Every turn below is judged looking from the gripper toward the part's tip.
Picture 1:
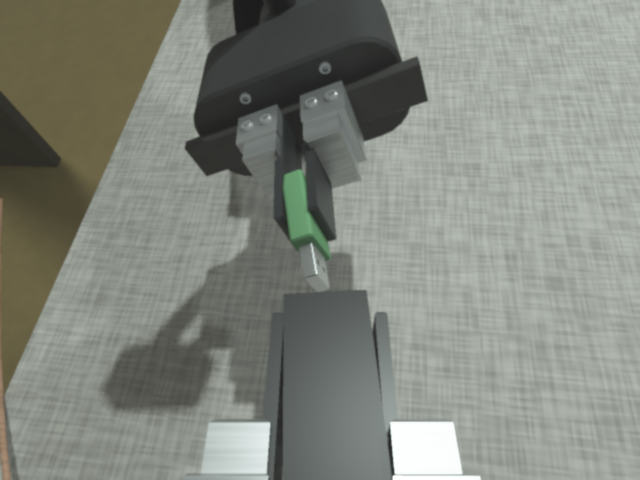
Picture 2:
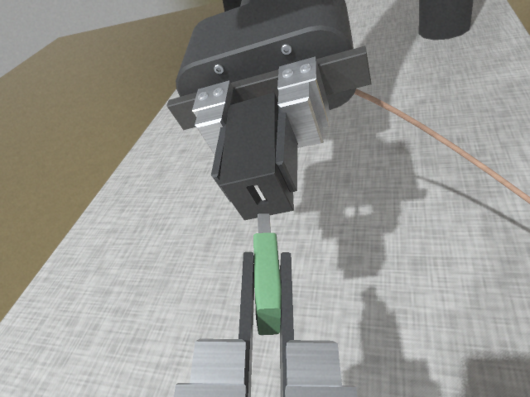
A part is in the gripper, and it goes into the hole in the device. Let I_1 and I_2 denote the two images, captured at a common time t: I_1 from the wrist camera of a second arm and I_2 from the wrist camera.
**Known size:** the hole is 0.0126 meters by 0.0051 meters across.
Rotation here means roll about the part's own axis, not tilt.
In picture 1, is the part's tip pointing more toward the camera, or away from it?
toward
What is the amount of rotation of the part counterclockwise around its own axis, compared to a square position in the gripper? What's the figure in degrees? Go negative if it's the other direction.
0.2
